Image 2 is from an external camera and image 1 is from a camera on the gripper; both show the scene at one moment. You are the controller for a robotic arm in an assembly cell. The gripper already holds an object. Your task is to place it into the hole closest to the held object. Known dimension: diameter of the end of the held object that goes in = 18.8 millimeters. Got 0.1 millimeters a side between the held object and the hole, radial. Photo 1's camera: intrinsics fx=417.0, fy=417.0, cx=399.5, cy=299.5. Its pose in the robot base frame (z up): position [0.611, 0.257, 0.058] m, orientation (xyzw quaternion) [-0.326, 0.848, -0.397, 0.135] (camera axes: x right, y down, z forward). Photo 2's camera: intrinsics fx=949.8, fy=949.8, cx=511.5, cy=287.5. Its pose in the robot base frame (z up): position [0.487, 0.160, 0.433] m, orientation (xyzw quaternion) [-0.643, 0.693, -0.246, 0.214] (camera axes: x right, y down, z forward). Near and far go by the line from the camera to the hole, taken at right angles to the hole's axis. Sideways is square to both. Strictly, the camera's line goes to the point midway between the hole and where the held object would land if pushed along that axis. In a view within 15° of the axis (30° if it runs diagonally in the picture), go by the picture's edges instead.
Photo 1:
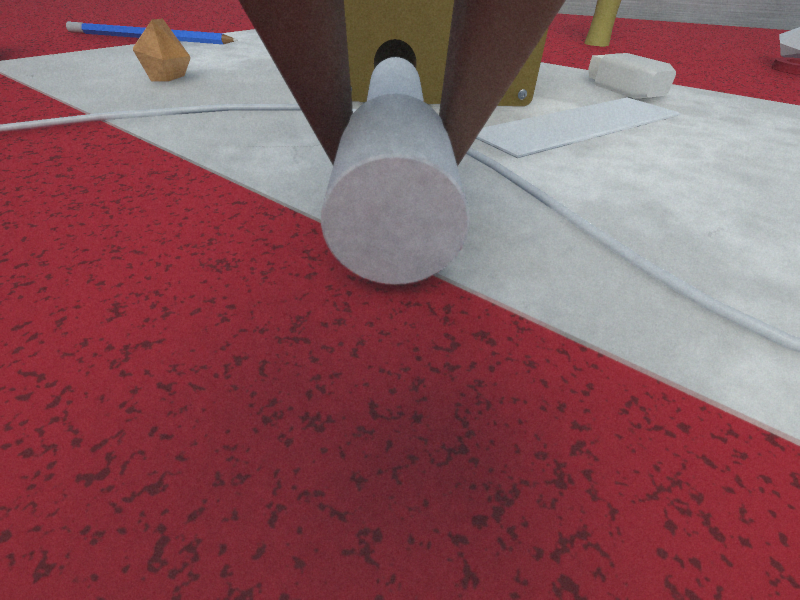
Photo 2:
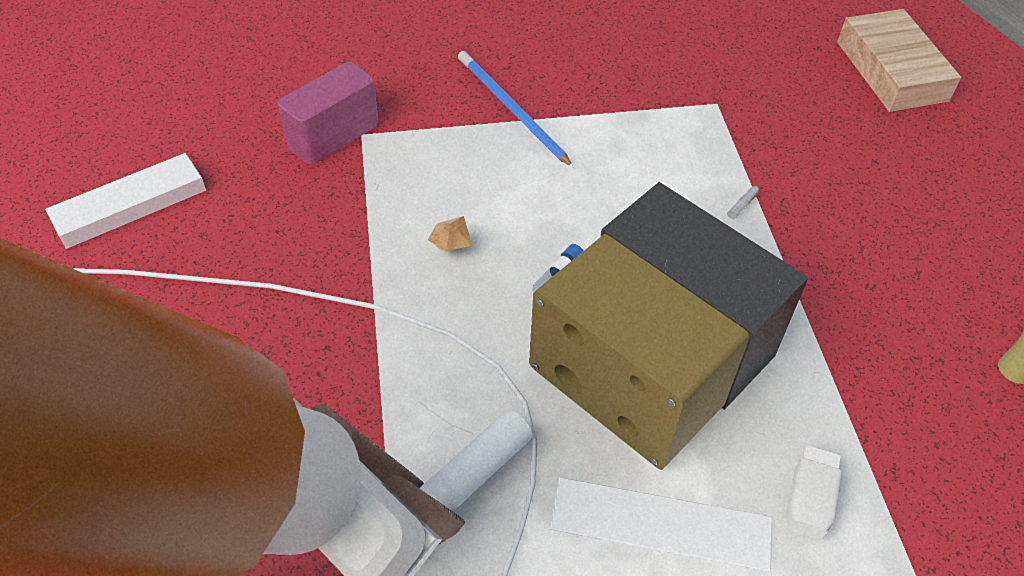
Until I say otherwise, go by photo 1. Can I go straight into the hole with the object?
Yes. It's lined up and straight, so guide it straight in.
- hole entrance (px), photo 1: (395, 64)
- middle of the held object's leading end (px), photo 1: (395, 85)
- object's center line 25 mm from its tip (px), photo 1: (395, 105)
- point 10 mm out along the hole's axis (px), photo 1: (395, 69)
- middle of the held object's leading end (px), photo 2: (518, 424)
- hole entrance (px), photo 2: (568, 379)
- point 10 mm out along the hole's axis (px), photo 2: (555, 391)
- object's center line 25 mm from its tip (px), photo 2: (483, 456)
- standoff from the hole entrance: 3.73 cm
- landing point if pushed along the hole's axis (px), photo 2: (568, 379)
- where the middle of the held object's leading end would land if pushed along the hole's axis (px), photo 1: (395, 63)
